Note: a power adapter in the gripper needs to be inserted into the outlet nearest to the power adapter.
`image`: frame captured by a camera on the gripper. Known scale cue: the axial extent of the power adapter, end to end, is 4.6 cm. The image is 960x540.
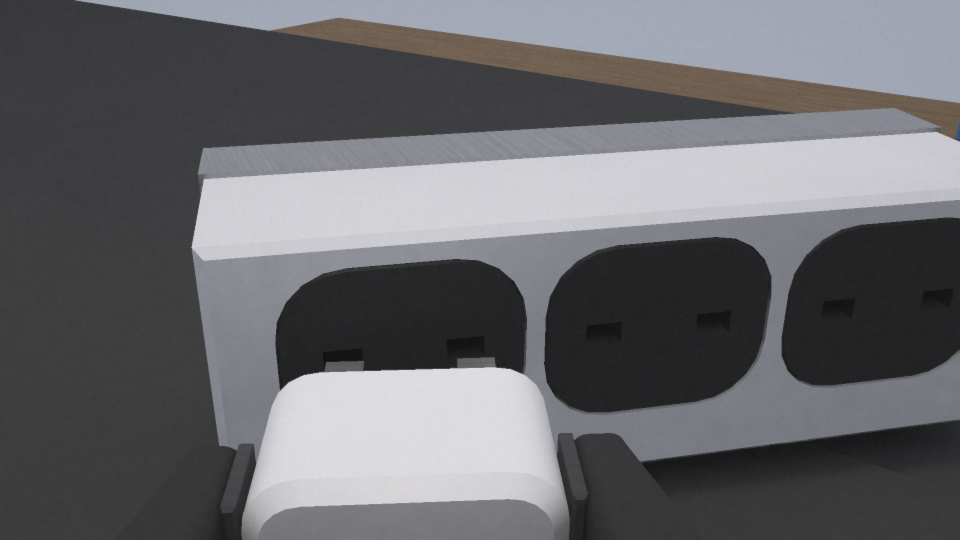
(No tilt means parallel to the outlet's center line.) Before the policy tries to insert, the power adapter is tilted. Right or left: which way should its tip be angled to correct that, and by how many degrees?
Left, 8 degrees
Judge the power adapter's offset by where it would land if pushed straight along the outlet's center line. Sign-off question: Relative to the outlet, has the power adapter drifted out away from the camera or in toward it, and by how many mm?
In toward the camera, 1.9 mm
